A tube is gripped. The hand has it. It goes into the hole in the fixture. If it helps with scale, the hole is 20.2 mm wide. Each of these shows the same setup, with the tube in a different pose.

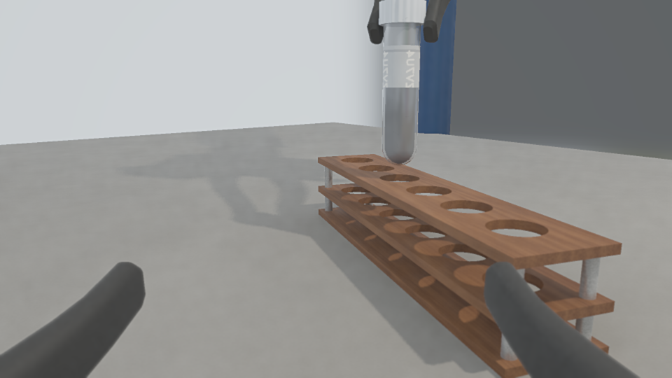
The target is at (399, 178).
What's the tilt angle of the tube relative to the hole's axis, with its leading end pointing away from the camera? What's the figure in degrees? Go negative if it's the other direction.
0
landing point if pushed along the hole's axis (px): (398, 177)

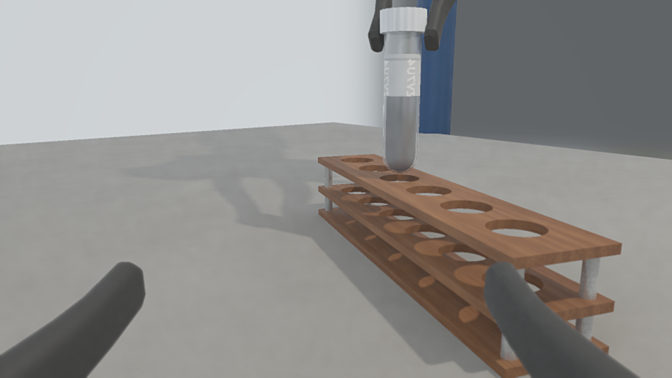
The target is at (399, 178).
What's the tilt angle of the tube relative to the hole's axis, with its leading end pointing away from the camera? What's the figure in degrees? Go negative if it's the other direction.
0
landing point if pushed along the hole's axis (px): (399, 178)

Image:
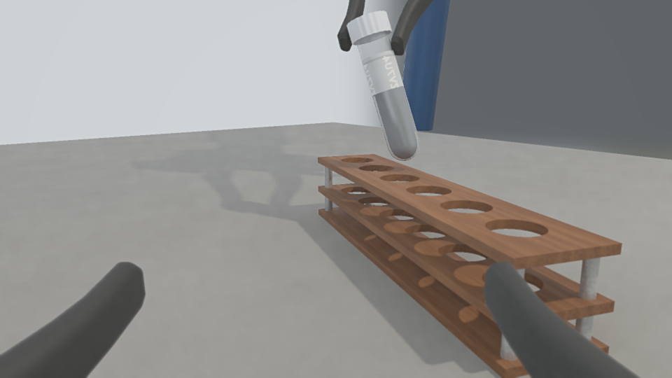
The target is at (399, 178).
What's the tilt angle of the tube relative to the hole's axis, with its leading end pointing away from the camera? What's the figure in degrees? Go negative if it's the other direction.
-5
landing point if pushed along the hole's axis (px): (407, 171)

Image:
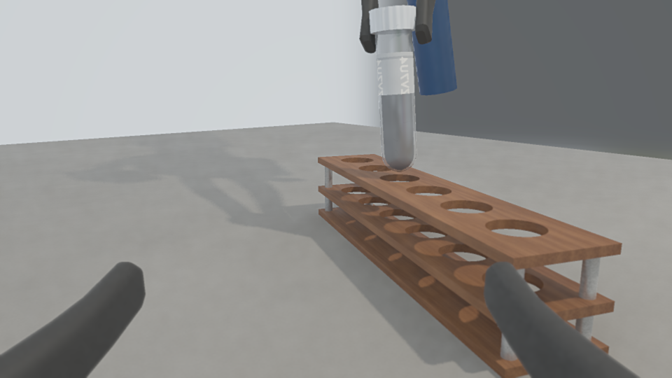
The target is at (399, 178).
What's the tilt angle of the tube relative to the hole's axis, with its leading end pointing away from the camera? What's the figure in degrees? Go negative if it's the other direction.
0
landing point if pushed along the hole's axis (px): (399, 177)

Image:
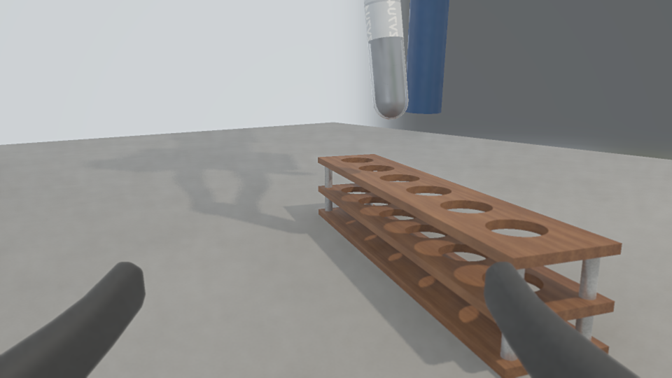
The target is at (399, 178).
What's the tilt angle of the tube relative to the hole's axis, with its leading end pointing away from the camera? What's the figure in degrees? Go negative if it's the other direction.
-6
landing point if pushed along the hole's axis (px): (391, 177)

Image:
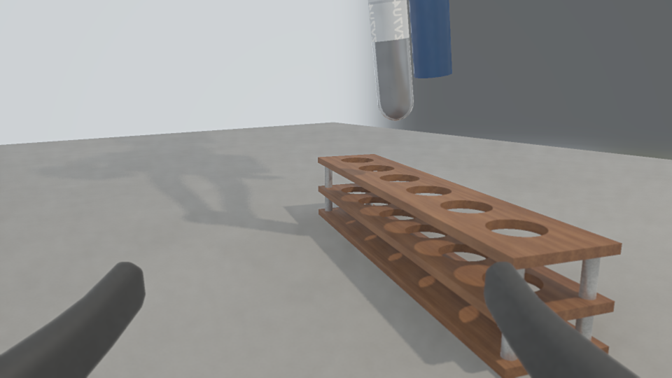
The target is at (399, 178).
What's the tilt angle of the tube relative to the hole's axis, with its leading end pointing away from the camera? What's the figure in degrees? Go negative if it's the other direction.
7
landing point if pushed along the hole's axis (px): (395, 177)

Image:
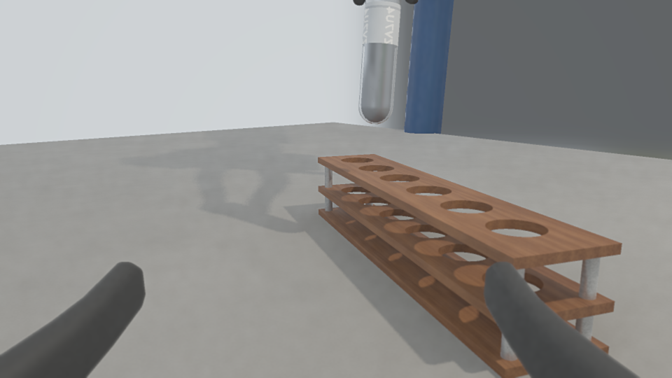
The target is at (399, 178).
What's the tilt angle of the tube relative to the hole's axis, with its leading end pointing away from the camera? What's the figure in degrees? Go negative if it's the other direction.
-6
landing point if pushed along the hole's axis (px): (373, 176)

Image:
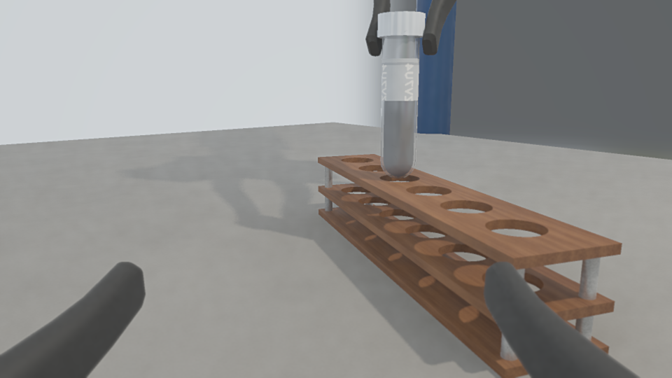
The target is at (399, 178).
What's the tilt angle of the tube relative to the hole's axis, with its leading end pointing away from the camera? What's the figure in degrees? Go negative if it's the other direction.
0
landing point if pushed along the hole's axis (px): (397, 179)
